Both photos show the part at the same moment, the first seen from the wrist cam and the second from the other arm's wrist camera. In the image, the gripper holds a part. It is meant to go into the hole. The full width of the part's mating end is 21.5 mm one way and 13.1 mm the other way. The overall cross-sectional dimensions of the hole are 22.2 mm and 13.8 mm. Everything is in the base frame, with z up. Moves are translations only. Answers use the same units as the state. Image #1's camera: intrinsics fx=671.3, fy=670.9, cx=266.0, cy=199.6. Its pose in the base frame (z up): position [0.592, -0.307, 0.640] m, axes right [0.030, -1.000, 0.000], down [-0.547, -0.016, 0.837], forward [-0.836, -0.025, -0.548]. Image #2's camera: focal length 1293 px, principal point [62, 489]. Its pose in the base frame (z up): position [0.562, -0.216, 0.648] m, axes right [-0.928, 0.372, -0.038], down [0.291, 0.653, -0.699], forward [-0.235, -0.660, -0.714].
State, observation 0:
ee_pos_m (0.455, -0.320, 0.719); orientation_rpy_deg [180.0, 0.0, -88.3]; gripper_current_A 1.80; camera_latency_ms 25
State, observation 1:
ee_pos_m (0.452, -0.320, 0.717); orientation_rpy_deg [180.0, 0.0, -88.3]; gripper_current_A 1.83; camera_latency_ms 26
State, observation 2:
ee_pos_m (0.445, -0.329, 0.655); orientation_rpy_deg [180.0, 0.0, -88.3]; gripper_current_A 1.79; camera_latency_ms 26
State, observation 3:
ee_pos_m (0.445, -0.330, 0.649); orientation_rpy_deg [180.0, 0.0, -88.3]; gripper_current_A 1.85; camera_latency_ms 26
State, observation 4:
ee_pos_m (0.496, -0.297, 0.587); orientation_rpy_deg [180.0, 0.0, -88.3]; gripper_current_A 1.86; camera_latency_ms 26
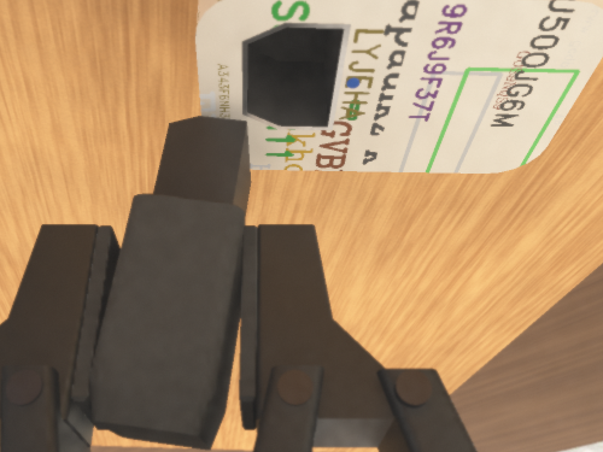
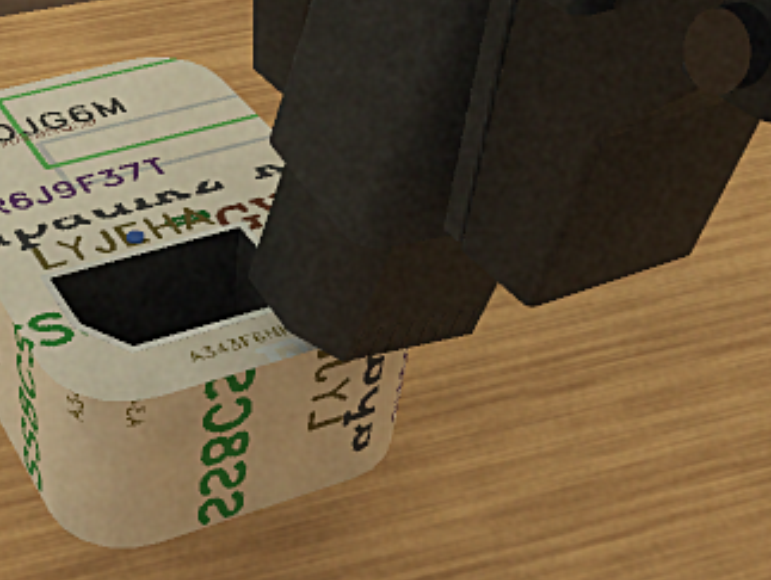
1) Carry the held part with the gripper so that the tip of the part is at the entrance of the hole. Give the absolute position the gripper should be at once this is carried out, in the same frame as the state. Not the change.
(0.511, -0.310, 0.585)
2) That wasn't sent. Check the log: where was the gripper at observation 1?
(0.452, -0.320, 0.717)
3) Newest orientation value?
[180.0, 0.0, -88.3]
